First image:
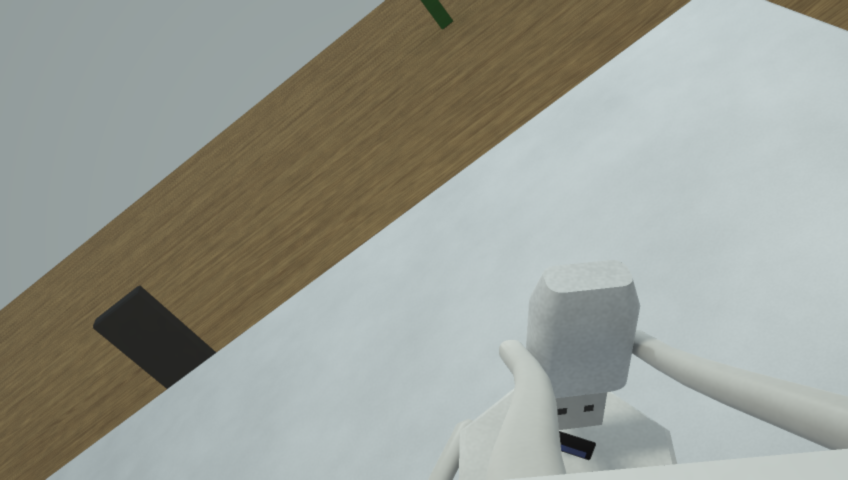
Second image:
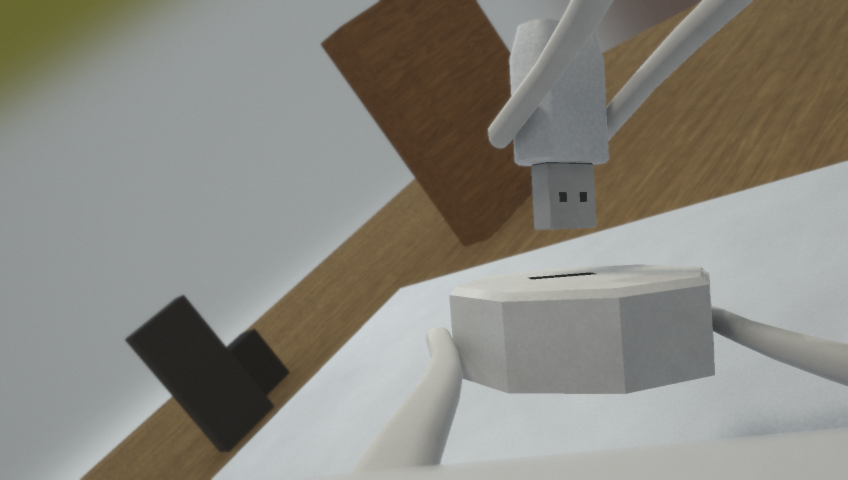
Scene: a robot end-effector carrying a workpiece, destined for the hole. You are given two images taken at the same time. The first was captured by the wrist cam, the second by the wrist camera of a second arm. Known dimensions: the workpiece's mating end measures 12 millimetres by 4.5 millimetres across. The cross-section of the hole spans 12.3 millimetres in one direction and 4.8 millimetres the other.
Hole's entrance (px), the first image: [564, 442]
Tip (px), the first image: [569, 420]
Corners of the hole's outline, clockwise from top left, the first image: [539, 424], [596, 442], [590, 460], [532, 441]
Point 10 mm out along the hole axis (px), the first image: [566, 410]
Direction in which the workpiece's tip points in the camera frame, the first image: [0.03, 0.80, 0.60]
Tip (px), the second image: [565, 228]
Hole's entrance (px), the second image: [561, 275]
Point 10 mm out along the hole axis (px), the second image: [558, 222]
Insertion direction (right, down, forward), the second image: [0.08, 1.00, 0.04]
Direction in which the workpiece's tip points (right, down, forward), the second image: [0.05, 1.00, -0.01]
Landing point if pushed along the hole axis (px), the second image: [569, 275]
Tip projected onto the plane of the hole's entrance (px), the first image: [568, 447]

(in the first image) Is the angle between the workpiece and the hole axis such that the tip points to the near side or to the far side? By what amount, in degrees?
Near side, 2°

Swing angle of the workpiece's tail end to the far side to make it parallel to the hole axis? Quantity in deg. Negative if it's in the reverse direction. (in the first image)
-2

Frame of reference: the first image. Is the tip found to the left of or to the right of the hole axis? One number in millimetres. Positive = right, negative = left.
0.8

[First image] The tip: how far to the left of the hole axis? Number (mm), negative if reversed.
-0.8

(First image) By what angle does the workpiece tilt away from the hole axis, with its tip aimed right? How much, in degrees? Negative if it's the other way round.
-2

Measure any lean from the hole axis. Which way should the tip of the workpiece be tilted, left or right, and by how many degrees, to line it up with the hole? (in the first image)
Right, 2 degrees

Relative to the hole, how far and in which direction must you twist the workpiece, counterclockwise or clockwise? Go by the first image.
Twist it 33° clockwise.

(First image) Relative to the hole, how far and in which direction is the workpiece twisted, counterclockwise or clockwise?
It's twisted 33° counterclockwise.

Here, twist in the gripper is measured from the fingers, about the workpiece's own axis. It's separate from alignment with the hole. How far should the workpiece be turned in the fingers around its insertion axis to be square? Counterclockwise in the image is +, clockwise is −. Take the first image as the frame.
-2°

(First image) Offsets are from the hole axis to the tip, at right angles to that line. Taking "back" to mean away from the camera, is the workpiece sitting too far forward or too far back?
too far forward

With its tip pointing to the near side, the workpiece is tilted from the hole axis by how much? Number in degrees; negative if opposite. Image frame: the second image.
3

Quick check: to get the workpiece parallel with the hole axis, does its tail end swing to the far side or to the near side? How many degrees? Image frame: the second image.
Near side, 3°
